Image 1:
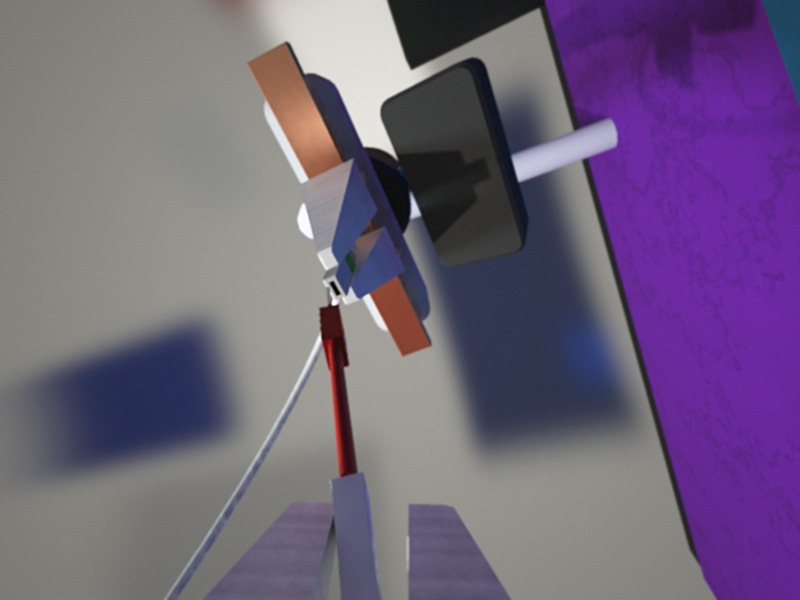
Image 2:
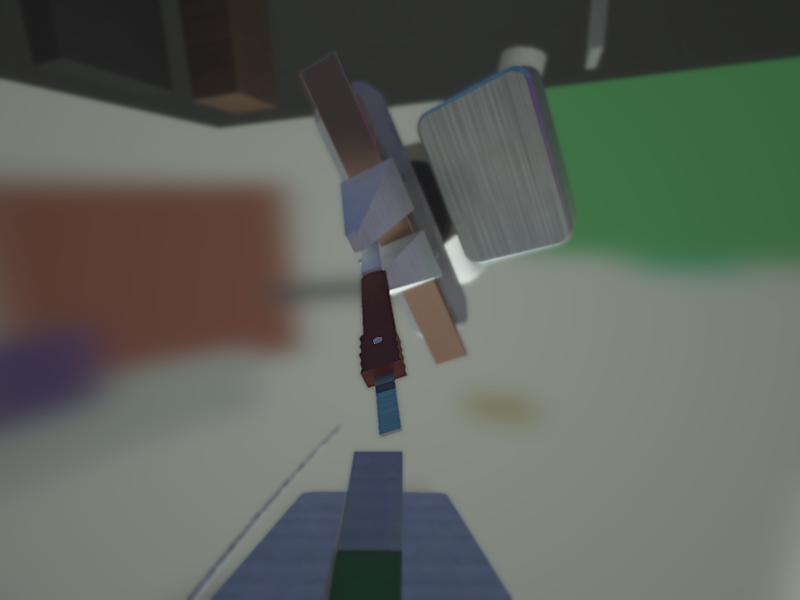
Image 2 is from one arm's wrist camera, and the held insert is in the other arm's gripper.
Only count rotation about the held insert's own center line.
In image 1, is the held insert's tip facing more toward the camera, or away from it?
away
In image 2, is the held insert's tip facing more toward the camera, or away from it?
toward
